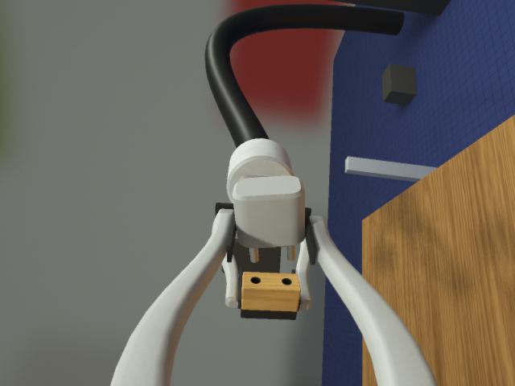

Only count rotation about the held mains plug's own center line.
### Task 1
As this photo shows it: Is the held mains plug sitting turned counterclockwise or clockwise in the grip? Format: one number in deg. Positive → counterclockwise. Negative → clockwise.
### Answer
0.0
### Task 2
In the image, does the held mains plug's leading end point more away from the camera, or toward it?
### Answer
away
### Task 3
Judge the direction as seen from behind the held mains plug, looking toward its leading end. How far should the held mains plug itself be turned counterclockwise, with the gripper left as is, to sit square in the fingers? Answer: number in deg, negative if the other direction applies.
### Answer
0.0
